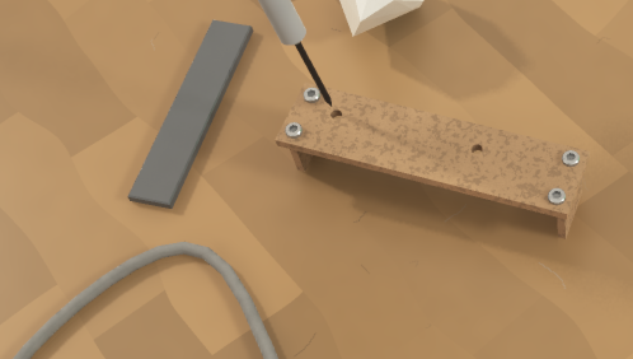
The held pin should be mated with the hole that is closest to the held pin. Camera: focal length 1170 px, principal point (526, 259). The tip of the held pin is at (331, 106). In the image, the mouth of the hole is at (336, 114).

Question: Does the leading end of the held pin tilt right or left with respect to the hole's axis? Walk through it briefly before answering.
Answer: Leading end at (331, 106)
50 mm back along its center line: (277, 5)
If it were straight, that would be at (303, 16)
The difference has a component of 21.7 px left
At about 2.98 px/mm, that's 21.7 / 2.98 = 7.3 mm
Its top leans asin(7.3 / 50) = 8° that way, so its leading end points right
So: right

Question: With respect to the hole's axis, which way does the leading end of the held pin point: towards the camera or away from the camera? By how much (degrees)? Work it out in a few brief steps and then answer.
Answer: Leading end at (331, 106)
50 mm back along its center line: (277, 5)
If it were straight, that would be at (303, 16)
The difference has a component of 19.8 px away from the camera
At about 2.21 px/mm, that's 19.8 / 2.21 = 9.0 mm
Its top leans asin(9.0 / 50) = 10° that way, so its leading end points towards the camera
So: towards, 10 degrees

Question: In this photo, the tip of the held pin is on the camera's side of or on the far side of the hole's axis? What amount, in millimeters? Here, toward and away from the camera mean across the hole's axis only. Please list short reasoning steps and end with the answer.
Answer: Leading end at (331, 106), hole at (336, 114)
Gap along the axis ≈ 2.8 mm
Pushed straight in, it lands at (333, 110)
Its miss has a component of 4.5 px away from the camera
Scale that way ≈ 2.12 px/mm
Offset = 4.5 / 2.12 = 2.1 mm
So: far side, 2.1 mm

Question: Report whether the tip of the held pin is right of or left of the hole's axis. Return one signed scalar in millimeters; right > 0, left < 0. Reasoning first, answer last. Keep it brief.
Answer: Leading end at (331, 106), hole at (336, 114)
Gap along the axis ≈ 2.8 mm
Pushed straight in, it lands at (333, 110)
Its miss has a component of 2.0 px left
Scale that way ≈ 2.68 px/mm
Offset = 2.0 / 2.68 = 0.7 mm
So: -0.7

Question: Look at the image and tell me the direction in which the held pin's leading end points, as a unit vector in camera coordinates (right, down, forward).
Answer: [0.24, 0.58, 0.78]

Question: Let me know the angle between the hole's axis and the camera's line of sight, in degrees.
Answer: 38 degrees
